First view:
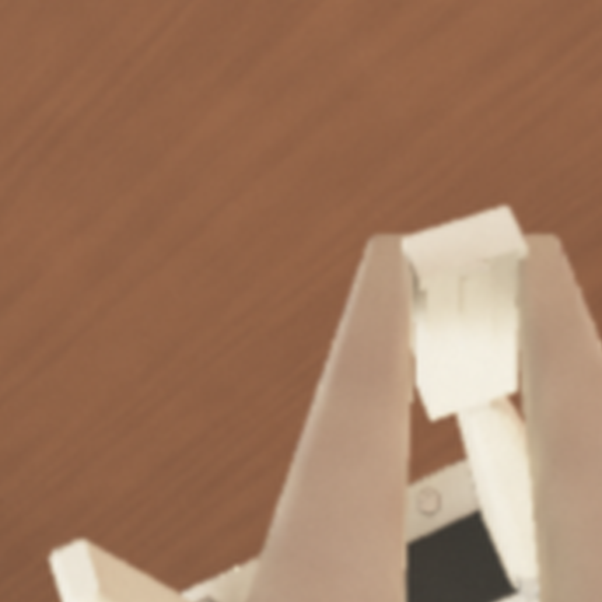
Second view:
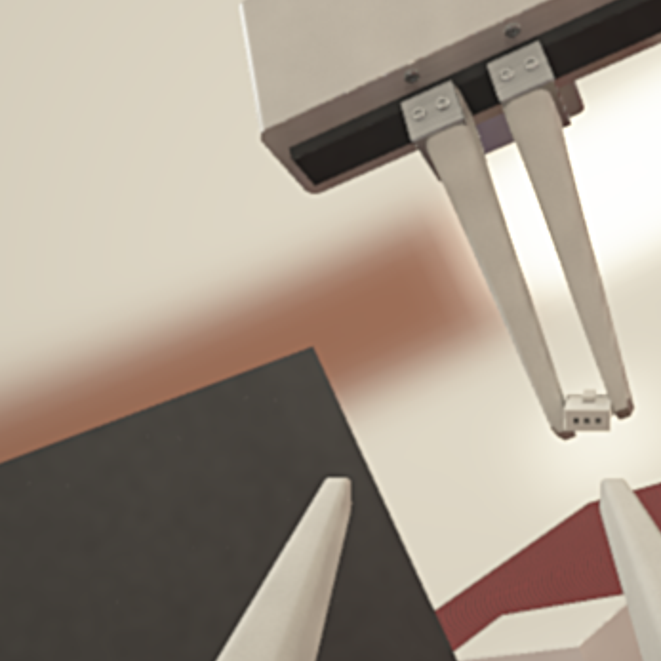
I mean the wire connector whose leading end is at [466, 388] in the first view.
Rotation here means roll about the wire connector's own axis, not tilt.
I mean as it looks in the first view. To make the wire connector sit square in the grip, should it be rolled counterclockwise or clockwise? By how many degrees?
20° clockwise
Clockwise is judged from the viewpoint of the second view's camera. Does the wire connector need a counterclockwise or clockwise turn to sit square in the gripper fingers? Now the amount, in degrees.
20° counterclockwise
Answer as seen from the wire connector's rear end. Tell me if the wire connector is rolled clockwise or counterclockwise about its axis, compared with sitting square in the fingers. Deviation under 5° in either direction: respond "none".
counterclockwise
